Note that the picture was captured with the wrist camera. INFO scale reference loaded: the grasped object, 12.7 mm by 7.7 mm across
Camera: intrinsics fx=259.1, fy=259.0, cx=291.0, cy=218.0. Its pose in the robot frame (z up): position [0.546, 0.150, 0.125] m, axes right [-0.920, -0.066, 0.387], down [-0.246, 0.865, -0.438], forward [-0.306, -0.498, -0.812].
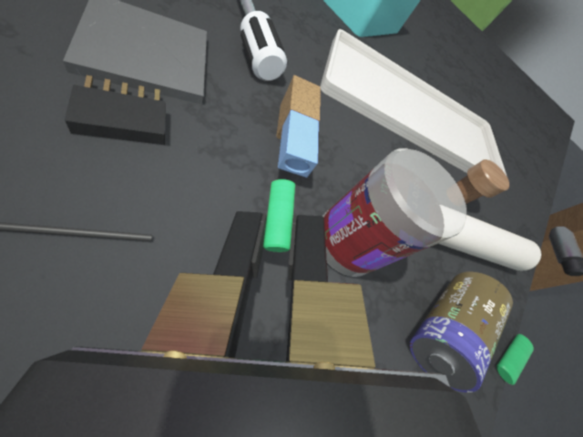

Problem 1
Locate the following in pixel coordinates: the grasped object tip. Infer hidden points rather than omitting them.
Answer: (283,183)
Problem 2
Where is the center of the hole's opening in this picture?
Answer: (297,165)
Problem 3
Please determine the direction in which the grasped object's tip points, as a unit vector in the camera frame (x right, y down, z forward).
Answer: [0.06, -0.85, 0.52]
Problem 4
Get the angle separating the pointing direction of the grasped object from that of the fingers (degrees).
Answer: 20 degrees
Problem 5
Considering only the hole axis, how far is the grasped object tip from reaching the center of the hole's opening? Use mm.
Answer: 17 mm
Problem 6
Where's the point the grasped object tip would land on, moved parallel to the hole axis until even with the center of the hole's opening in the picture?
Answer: (285,159)
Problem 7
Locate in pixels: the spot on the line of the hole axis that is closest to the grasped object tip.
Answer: (295,189)
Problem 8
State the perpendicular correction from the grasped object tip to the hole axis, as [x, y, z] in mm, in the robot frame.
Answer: [-7.9, 0.0, -1.8]
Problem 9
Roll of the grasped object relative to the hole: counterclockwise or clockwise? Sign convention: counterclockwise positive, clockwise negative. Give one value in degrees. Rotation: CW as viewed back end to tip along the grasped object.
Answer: 23
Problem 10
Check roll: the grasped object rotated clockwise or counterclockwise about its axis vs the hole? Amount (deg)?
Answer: Counterclockwise, 23 degrees
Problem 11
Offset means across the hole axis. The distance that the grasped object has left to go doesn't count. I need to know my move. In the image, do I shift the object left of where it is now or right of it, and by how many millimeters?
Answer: Right of it, 7 mm
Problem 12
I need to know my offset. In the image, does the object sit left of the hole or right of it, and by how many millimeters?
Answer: Left of it, 7 mm
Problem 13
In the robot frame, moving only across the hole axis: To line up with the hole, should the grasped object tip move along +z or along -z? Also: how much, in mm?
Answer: -z, 2 mm
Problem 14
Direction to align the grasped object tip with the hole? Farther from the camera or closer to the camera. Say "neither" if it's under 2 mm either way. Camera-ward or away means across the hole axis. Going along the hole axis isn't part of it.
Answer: Farther
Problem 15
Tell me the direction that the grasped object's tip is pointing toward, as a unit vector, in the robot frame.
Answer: [0.00, -1.00, -0.02]
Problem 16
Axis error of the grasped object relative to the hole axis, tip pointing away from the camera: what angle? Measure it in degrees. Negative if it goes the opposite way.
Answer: 1
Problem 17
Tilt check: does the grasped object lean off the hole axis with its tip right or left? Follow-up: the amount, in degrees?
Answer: 0 degrees
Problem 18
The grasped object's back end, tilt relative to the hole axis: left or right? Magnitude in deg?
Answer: 0 degrees
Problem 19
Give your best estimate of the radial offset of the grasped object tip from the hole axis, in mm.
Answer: 8 mm
